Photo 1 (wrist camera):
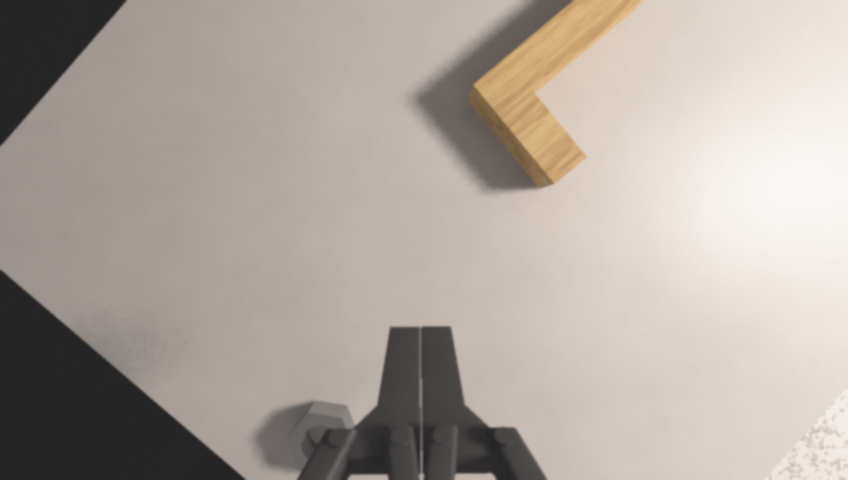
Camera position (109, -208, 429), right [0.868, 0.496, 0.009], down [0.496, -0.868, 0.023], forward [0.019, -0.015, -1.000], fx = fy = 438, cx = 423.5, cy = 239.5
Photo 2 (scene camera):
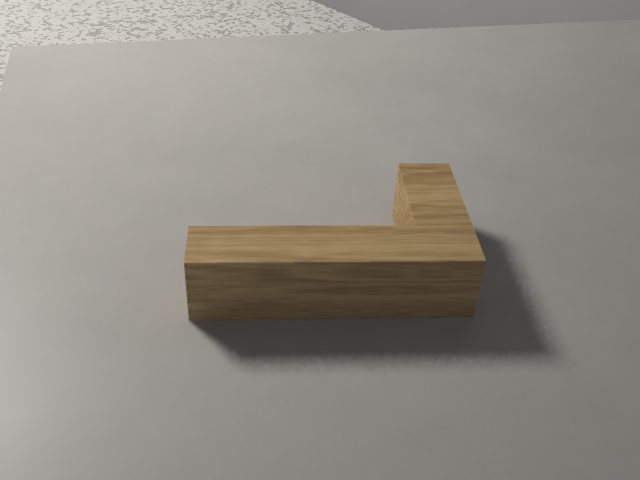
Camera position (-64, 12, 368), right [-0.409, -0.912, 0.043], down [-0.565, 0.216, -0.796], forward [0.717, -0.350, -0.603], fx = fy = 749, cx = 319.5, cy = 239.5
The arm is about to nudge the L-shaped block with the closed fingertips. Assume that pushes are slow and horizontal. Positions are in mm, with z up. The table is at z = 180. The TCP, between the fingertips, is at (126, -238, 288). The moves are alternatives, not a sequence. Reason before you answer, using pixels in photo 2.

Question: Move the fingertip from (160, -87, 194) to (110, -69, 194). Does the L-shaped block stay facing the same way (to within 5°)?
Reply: Center of mass: (363, 255)
Path: (298, 216) to (305, 306)
Looking along the push, its line passes 23 mm right of the center of mass.
Pushing on the right turns it counterclockwise.
Answer: No.

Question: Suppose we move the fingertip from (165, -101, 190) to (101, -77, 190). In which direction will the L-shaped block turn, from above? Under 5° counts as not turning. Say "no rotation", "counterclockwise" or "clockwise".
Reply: Center of mass: (363, 255)
Path: (324, 212) to (337, 326)
Looking along the push, its line passes 12 mm right of the center of mass.
Pushing on the right turns it counterclockwise.
Answer: counterclockwise

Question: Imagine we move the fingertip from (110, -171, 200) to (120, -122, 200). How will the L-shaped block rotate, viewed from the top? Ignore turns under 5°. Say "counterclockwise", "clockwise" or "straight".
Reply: Center of mass: (363, 255)
Path: (549, 228) to (426, 241)
Looking along the push, its line passes 4 mm left of the center of mass.
That leaves almost no lever to turn it.
Answer: straight
